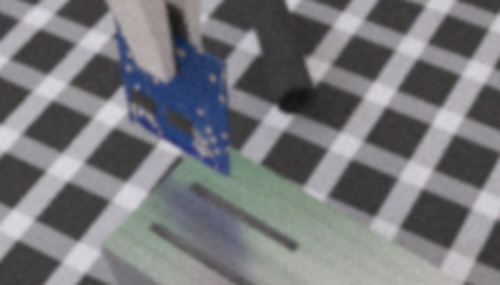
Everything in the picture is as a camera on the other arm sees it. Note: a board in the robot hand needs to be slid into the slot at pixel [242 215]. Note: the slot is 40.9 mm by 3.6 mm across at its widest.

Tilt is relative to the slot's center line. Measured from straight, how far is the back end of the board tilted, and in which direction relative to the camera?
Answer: 6°, away from the camera
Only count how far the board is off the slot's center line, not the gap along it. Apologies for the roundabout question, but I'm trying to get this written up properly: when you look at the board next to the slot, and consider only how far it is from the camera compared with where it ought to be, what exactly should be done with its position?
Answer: Move it closer to the camera
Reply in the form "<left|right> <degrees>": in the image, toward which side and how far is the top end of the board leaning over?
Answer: right 5
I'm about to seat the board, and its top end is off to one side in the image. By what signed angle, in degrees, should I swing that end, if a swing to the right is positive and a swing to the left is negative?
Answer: -5°
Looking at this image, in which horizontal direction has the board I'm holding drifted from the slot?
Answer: To the left.
